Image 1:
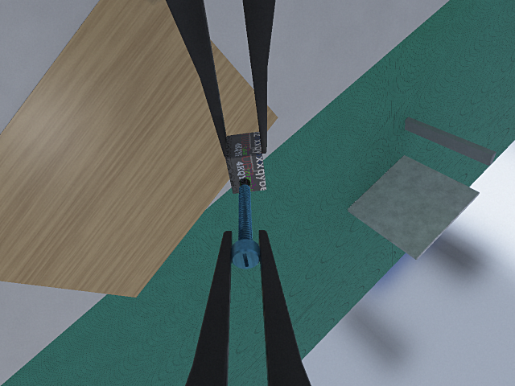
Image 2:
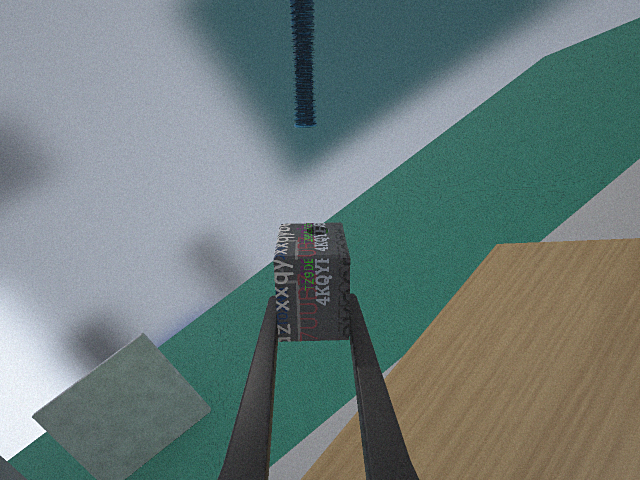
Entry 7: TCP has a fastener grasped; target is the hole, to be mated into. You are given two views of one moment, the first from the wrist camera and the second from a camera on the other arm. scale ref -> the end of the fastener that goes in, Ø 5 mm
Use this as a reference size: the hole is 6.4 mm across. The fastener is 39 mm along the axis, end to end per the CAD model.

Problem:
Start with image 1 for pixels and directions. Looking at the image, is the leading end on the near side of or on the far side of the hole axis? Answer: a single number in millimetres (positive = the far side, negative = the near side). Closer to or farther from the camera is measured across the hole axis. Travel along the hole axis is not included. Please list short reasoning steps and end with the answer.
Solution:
Image 1: leading end at (244, 188), hole at (244, 183)
Image 2: leading end at (305, 126), hole at (317, 230)
Let g be the gap along the axis, d the offset away from image 1's camera, and s the offset to the right in image 1
s ≈ 0.0 mm
In image 1 it looks 2.4 mm out along the axis: 0.58 g + 0.81 d = 2.4
In image 2 it looks 21.7 mm out along the axis: 0.93 g + 0.37 d + 0.04 s = 21.7
Solving: g = 31.0 mm, d = -19.2 mm
Answer: -19.2
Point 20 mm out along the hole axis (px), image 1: (244, 207)
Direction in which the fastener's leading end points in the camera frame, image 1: [-0.03, -0.59, 0.81]
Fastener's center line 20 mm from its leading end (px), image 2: (302, 18)
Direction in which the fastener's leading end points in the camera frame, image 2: [0.02, 0.93, 0.37]
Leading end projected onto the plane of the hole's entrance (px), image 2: (309, 260)
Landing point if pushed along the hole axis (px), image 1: (244, 152)
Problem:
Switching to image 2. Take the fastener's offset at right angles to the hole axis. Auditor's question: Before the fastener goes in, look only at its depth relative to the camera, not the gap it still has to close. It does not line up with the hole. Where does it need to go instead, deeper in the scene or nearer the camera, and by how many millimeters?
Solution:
Deeper in the scene, 19.1 mm
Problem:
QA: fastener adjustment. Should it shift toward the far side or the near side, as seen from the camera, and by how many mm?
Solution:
Far side, 19.1 mm
